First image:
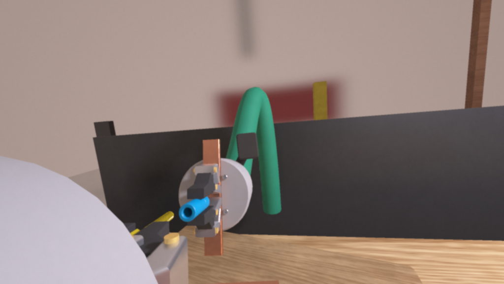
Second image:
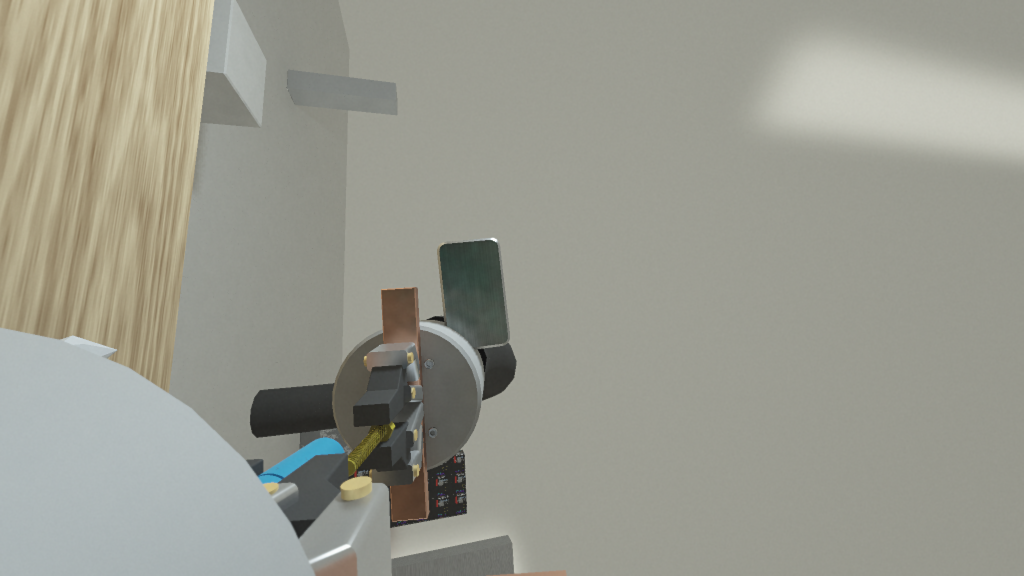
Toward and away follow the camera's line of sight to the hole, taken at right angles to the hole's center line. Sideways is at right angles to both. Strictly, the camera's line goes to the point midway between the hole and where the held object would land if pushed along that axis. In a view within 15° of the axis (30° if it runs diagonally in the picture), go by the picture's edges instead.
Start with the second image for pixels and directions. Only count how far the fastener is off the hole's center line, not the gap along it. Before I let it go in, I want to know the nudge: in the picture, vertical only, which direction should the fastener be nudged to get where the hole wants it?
Up

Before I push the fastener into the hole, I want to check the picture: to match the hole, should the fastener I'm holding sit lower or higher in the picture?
higher

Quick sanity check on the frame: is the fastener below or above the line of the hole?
Below

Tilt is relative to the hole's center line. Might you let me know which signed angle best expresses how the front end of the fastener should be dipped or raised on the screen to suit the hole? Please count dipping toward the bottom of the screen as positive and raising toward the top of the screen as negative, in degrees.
-3°
